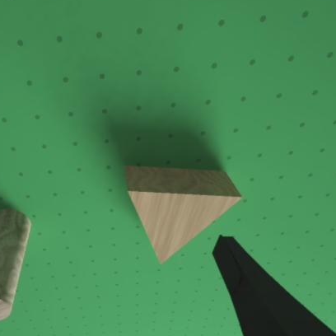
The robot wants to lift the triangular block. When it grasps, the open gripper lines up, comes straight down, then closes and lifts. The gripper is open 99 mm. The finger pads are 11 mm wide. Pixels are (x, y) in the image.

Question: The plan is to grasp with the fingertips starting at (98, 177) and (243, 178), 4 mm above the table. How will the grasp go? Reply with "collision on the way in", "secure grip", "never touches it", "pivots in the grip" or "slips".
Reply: secure grip
